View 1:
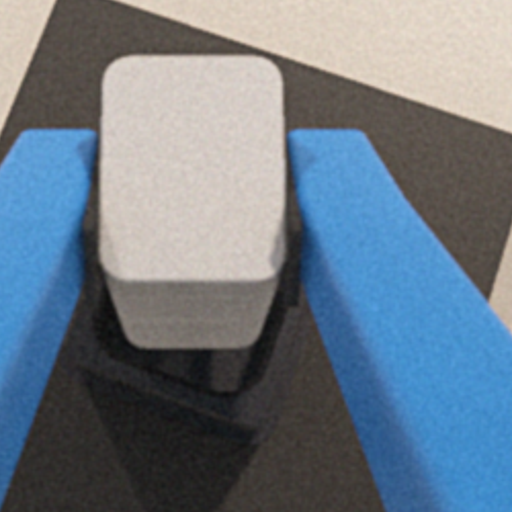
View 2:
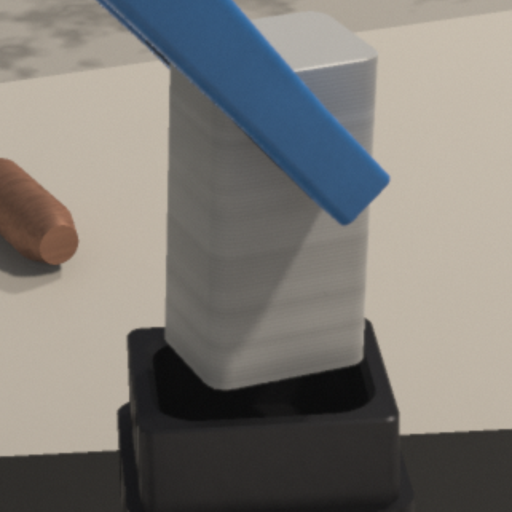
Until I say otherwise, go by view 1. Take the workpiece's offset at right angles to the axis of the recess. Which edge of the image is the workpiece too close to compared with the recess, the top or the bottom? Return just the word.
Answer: top
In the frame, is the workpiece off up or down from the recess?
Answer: up
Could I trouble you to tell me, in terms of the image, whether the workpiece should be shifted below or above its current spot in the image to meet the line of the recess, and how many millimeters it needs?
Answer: Below, 1.5 mm
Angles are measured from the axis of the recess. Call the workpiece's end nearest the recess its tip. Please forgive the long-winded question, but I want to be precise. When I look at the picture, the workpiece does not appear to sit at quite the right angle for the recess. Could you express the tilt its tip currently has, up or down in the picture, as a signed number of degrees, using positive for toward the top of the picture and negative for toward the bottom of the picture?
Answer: -3°
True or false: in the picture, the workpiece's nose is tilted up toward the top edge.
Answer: False
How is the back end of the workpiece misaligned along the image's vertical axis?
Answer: Tilted up
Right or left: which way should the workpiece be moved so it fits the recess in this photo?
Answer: right
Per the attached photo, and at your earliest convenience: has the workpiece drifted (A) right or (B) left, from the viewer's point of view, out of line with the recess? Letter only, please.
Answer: B
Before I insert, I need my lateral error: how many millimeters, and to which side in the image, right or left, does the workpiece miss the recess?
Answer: 1.5 mm, left
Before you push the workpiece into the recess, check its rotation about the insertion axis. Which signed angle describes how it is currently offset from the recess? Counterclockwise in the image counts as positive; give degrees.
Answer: +20°
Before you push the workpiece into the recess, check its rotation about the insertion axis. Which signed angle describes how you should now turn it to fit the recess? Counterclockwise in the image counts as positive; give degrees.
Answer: -20°
